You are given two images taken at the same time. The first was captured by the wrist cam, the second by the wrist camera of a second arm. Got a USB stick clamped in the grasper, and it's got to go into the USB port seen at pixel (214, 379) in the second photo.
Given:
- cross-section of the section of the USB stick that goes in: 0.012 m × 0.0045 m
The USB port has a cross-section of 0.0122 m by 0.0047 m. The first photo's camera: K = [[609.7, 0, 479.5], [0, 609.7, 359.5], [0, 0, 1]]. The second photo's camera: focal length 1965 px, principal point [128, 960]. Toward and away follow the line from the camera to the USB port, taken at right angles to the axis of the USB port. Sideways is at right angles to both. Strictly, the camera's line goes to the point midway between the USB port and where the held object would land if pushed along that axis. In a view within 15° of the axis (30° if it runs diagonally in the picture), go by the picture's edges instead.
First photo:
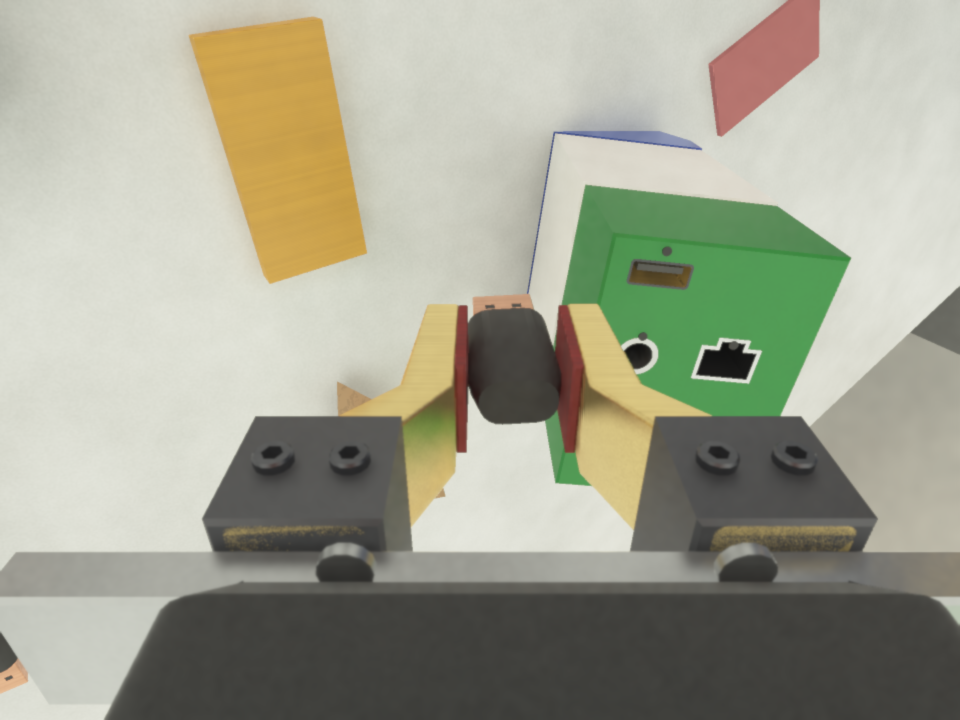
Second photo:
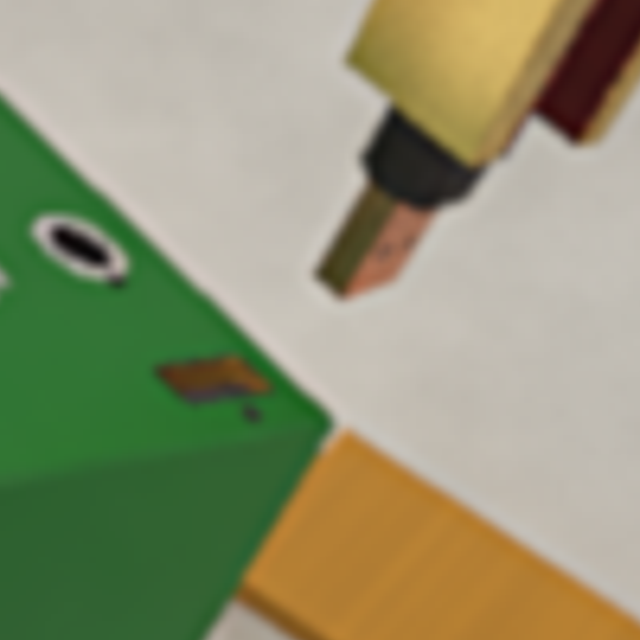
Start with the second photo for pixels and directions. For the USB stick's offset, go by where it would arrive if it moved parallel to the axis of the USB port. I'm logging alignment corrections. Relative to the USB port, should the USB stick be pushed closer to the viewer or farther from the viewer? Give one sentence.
It should be pushed closer to the viewer.
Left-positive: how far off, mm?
-7.1 mm
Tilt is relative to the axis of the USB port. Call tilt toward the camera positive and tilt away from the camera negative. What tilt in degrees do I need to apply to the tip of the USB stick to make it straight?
+3°
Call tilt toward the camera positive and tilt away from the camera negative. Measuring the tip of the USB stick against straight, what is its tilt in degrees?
-3°
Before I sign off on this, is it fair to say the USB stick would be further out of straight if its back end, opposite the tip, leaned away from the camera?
No
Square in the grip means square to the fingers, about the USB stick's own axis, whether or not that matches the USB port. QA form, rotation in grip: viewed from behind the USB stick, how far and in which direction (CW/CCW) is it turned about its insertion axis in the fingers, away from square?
2° CCW
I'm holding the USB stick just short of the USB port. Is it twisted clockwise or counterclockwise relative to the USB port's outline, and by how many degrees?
Counterclockwise, 9 degrees.
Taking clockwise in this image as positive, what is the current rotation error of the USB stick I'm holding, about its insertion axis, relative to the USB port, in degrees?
-9°
